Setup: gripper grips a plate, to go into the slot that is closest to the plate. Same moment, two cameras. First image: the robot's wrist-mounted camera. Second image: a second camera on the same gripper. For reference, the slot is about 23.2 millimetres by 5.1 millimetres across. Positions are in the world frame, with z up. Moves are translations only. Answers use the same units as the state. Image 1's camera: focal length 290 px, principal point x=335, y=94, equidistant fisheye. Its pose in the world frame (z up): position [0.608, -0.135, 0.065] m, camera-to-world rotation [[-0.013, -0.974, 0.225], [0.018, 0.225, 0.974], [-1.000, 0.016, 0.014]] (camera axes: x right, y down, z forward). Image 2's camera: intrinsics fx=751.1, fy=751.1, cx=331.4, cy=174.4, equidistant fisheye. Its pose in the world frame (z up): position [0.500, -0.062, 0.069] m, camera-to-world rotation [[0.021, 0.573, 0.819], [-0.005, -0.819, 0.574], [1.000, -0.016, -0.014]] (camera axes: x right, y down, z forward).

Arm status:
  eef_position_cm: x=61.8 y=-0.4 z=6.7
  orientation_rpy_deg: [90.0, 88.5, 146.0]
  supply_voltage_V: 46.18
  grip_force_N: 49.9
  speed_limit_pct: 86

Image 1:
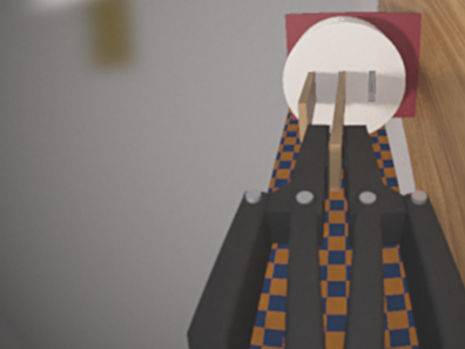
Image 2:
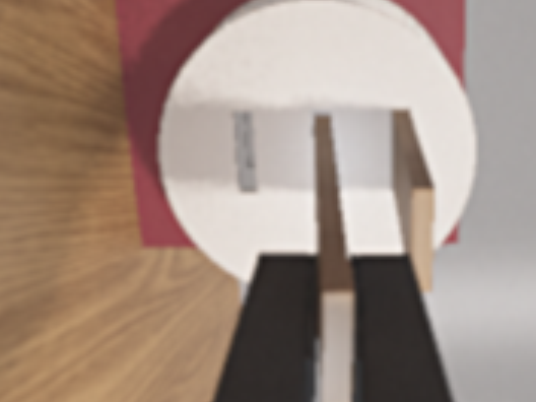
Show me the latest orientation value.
[90.0, 88.5, 146.0]
